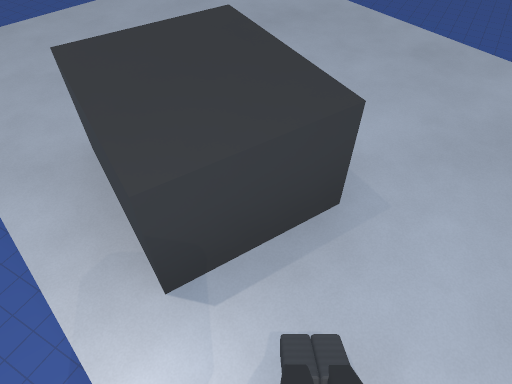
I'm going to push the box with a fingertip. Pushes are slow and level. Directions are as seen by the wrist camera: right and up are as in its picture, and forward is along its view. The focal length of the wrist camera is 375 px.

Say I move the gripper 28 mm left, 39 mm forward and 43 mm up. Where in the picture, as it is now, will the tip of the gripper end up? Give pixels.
[227, 200]

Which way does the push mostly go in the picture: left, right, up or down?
up

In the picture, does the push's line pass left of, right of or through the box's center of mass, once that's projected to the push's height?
Through it

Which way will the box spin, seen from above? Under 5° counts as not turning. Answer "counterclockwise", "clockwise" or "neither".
neither

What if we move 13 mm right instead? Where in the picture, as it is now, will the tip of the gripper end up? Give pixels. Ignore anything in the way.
[351, 344]
